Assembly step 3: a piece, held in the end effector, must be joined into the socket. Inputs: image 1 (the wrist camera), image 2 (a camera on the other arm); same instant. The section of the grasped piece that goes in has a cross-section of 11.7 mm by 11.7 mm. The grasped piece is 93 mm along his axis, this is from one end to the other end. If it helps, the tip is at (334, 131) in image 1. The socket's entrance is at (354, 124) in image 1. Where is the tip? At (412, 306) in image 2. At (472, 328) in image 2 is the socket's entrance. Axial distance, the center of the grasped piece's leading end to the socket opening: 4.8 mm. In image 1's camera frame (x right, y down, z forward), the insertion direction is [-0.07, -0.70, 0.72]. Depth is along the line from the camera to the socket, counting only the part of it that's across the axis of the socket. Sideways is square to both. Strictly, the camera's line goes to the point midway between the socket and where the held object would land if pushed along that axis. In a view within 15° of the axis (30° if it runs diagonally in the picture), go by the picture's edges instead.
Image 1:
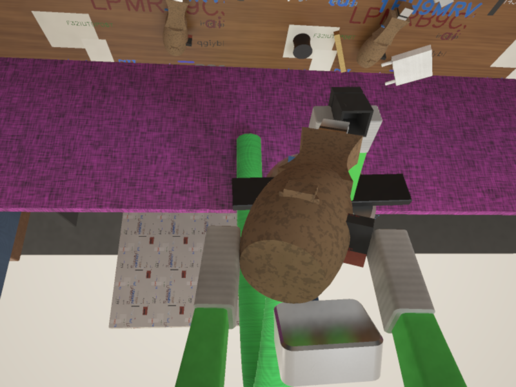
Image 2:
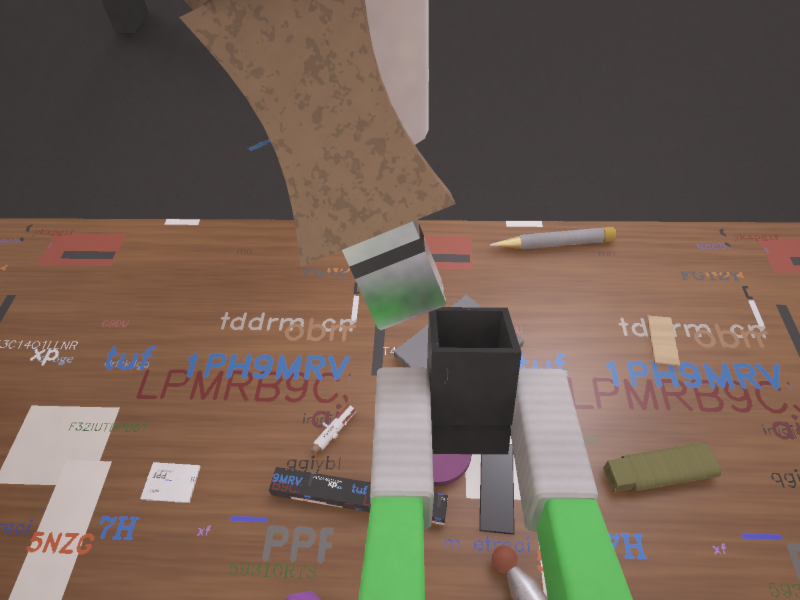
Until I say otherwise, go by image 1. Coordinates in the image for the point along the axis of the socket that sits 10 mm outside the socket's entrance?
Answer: (360, 136)
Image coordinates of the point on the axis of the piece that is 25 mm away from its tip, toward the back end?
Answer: (325, 155)
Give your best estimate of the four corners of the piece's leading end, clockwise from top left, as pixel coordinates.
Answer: (324, 118), (349, 122), (345, 144), (321, 141)
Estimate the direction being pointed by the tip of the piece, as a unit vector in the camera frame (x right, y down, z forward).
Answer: [0.32, -0.52, 0.79]
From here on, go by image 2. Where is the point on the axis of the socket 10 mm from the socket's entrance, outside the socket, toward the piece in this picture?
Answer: (476, 277)
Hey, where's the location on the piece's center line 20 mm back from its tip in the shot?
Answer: (365, 196)
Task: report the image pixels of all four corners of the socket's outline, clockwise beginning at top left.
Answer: (435, 310), (502, 310), (512, 348), (439, 347)
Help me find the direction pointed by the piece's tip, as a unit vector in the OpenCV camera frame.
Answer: [0.38, 0.88, 0.29]
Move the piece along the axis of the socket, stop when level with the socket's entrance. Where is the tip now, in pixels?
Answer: (412, 330)
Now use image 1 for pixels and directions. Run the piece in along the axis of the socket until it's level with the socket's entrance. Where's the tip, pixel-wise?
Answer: (332, 126)
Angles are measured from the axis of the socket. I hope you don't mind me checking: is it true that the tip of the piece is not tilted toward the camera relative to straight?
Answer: Yes
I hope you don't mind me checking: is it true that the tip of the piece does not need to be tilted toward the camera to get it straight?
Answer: No
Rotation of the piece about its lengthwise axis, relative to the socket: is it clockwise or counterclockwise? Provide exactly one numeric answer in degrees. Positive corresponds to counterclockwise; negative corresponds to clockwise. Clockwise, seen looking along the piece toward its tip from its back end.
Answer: 2
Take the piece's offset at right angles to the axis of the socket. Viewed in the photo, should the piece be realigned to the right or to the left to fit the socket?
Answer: Right
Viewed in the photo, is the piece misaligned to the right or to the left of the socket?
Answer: Left
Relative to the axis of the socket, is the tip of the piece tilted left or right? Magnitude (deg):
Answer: 15 degrees right
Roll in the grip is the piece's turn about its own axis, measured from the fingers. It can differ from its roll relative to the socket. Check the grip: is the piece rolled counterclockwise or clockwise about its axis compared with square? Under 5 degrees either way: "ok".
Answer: ok
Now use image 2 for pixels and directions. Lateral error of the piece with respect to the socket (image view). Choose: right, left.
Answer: Left
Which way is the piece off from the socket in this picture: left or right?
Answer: left
